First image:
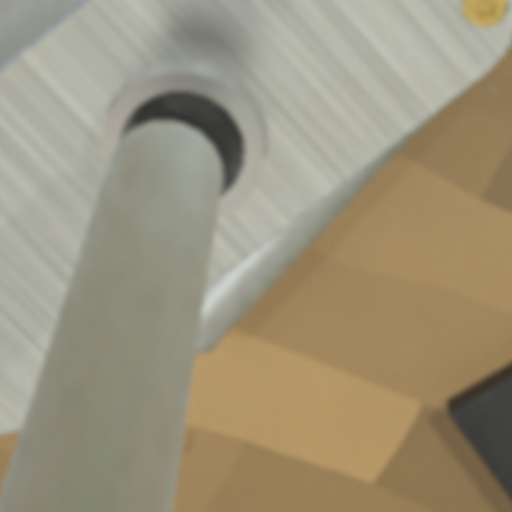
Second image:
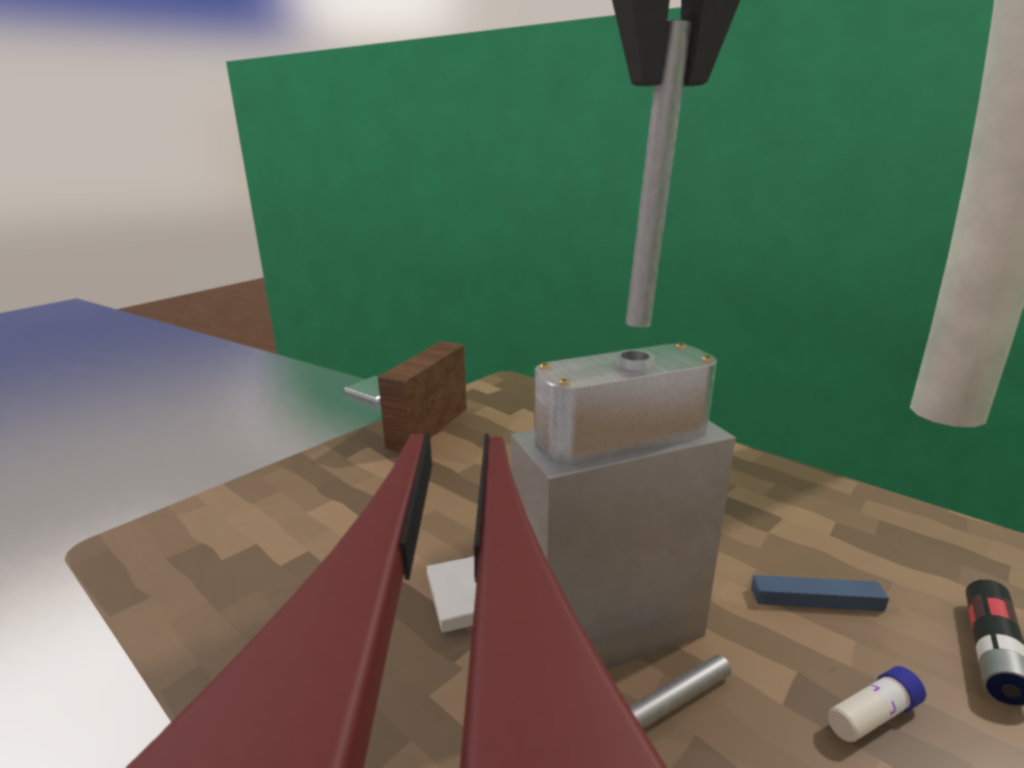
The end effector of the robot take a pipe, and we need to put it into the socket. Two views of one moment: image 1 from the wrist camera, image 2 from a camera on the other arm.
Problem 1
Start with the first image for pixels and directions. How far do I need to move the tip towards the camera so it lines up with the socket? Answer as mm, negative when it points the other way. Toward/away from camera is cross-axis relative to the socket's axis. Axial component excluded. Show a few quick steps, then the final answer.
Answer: The first image: tip at [165, 175], socket at [182, 149]
The second image: tip at [638, 324], socket at [635, 355]
Let g be the gap along the axis, d the offset away from the first image's camera, and s the offset to the right in the first image
s ≈ -0.8 mm
In the first image it looks 2.5 mm out along the axis: 0.37 g + 0.93 d = 2.5
In the second image it looks 12.5 mm out along the axis: 0.94 g - 0.3 d - 0.14 s = 12.5
Solving: g = 12.5 mm, d = -2.3 mm
So: -2.3
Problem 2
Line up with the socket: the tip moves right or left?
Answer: right
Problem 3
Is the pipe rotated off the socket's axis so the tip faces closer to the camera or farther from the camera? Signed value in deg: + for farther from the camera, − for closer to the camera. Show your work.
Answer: If it were straight, the pipe would be seen about 23° from end-on
It's seen about 18° from end-on
Its rear end leans 23 - 18 = 5° closer to the camera, so its tip points farther from the camera
So: 5
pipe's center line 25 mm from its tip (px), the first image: [140, 279]
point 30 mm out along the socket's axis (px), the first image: [141, 286]
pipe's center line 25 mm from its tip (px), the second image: [646, 260]
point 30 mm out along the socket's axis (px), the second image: [640, 281]
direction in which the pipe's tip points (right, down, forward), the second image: [-0.05, 0.93, 0.35]
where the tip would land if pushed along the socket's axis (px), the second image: [635, 353]
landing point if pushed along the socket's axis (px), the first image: [180, 125]
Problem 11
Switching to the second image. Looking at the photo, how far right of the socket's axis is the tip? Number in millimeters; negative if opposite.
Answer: 0.2
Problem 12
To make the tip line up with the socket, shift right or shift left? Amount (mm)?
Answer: 0.2 mm left
